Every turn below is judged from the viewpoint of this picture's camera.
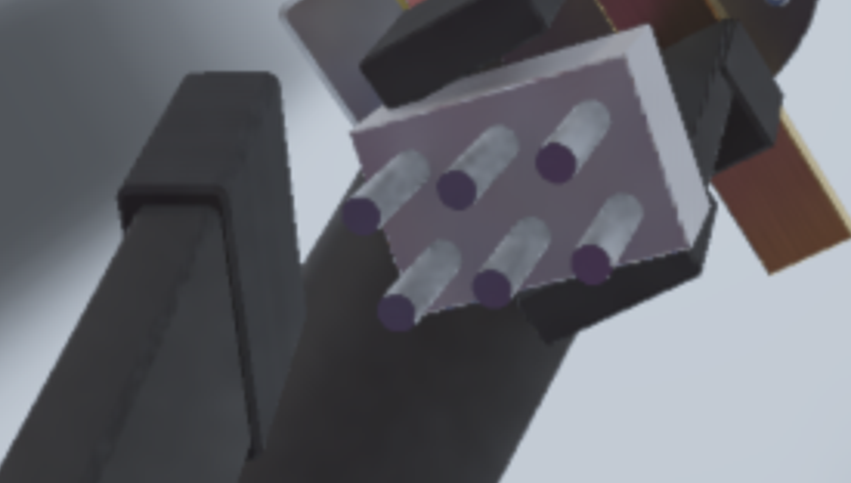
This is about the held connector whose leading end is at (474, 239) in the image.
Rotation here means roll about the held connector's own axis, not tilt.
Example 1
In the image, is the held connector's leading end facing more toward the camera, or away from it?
Toward
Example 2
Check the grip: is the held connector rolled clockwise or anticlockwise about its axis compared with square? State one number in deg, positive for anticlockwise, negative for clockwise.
-12
